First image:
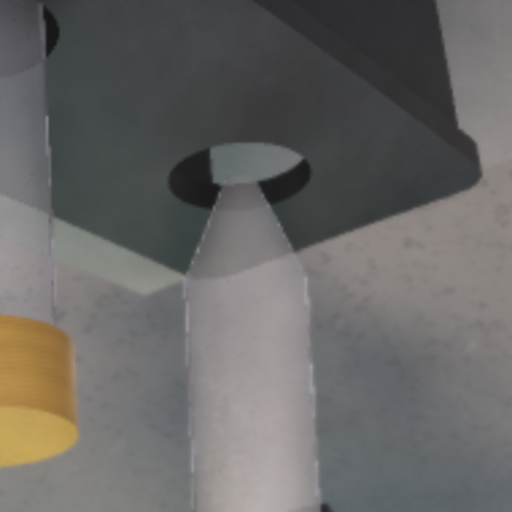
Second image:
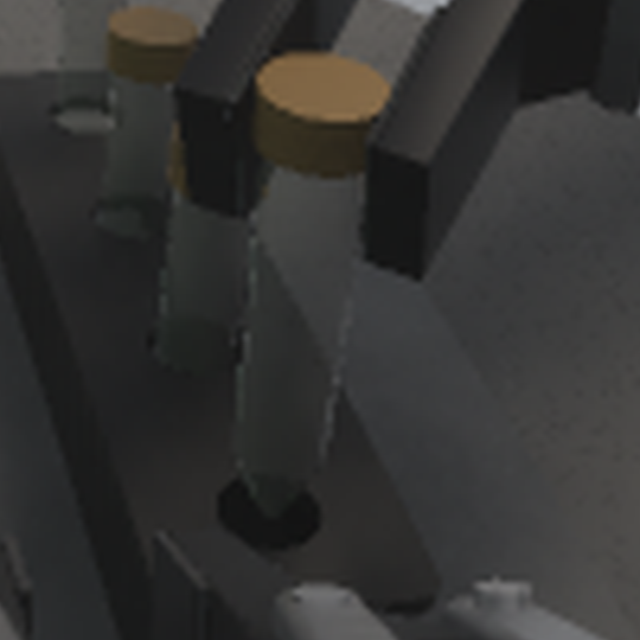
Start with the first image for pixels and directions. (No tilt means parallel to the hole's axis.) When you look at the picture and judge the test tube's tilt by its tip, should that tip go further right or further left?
The tip should go further left.
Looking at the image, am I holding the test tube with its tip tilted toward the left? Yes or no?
No
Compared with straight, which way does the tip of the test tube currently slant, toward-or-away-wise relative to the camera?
Toward the camera
